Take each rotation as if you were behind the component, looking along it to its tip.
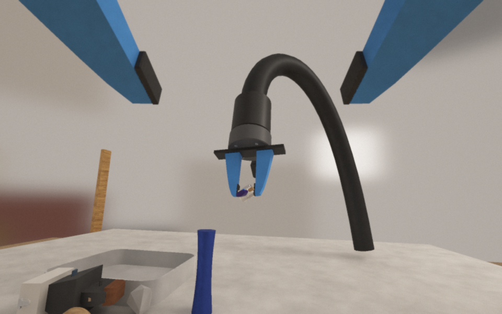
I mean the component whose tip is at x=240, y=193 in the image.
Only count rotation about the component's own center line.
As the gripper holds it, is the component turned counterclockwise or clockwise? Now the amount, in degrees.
Clockwise, 27°
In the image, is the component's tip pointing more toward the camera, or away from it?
Toward
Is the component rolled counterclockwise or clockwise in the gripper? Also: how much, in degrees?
Clockwise, 27°
